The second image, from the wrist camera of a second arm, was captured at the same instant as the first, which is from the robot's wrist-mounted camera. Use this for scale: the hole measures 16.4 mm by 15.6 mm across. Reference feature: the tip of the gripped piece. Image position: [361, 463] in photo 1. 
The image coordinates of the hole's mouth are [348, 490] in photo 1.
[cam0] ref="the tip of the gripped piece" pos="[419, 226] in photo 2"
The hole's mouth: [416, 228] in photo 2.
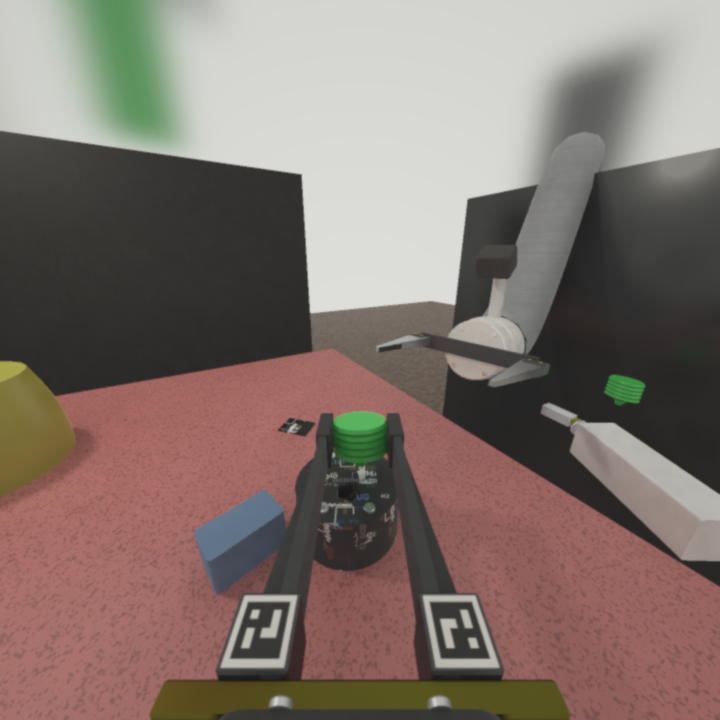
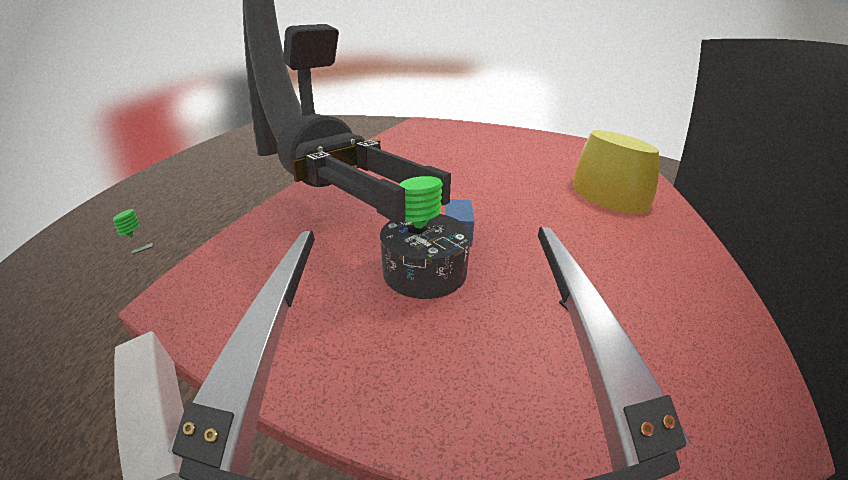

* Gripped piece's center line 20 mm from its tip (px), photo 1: [360, 437]
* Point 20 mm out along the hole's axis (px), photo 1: [348, 464]
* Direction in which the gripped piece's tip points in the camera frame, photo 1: [0.04, 0.94, 0.35]
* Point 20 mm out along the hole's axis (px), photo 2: [416, 204]
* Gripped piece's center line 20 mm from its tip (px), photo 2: [420, 200]
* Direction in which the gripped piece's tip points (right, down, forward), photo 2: [-0.04, 0.86, 0.51]
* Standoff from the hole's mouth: 10.3 mm
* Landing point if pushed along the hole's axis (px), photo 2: [419, 238]
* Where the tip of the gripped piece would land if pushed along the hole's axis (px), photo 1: [361, 476]

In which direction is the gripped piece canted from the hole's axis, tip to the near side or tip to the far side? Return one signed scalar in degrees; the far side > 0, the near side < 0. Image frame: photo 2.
-1.4

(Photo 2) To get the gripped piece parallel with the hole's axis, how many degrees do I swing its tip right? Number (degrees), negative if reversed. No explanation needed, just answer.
+1.5

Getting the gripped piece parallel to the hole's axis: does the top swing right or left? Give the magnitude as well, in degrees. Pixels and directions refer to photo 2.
1.5° left

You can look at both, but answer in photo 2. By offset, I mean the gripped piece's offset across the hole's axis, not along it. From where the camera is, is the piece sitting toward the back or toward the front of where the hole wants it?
front

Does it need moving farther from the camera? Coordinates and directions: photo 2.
Yes.

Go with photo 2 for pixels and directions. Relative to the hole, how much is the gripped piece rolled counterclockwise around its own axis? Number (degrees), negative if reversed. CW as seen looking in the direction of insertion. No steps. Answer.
0.0
